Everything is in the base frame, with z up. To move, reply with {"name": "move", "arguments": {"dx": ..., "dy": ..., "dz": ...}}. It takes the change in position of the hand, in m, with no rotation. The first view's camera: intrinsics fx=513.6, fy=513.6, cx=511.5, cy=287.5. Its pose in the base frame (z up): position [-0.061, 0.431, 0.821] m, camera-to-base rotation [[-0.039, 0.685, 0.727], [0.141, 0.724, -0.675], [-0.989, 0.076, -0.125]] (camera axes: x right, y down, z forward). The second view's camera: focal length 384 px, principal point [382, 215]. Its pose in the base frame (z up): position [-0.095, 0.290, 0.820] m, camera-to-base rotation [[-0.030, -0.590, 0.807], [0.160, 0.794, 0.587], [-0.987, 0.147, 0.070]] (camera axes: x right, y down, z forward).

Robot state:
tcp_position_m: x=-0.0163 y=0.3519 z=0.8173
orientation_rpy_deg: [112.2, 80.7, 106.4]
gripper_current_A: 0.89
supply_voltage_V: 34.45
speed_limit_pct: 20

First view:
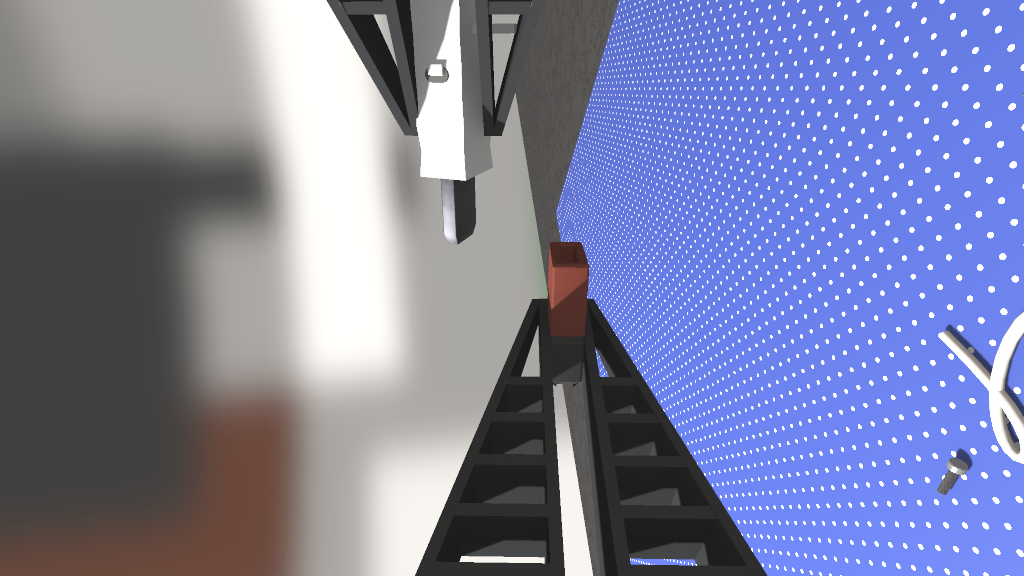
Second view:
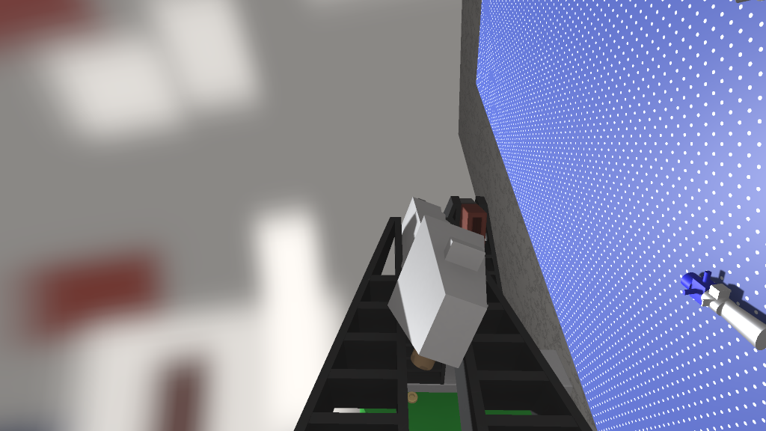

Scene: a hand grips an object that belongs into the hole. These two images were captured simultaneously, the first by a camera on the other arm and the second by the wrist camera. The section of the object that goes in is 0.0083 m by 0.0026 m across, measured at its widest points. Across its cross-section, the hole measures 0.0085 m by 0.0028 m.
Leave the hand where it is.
{"name": "move", "arguments": {"dx": 0.0000, "dy": 0.0000, "dz": 0.0000}}
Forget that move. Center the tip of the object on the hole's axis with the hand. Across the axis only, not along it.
{"name": "move", "arguments": {"dx": -0.0033, "dy": 0.0090, "dz": -0.0178}}
